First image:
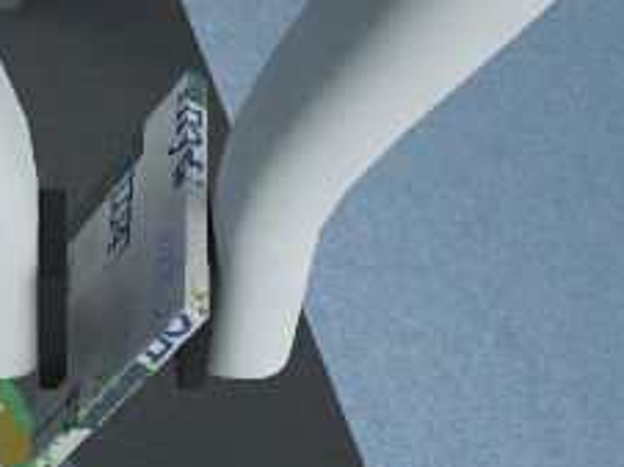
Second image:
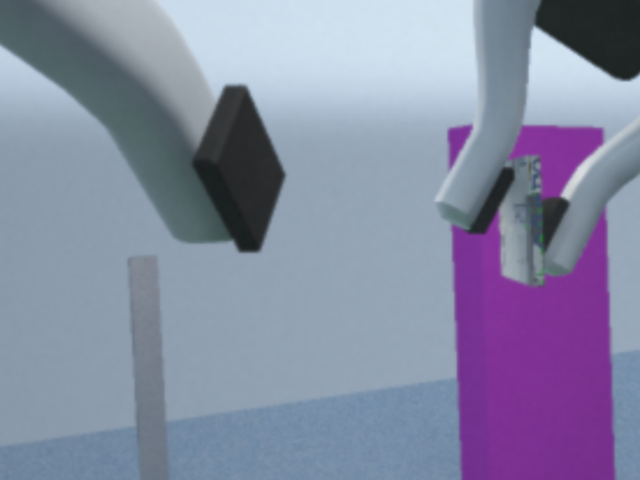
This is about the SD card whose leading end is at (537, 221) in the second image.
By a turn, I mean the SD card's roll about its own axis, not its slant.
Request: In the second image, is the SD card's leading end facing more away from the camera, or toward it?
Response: Toward
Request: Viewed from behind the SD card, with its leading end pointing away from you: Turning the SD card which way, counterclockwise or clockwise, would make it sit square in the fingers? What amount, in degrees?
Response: Counterclockwise, 30.6 deg
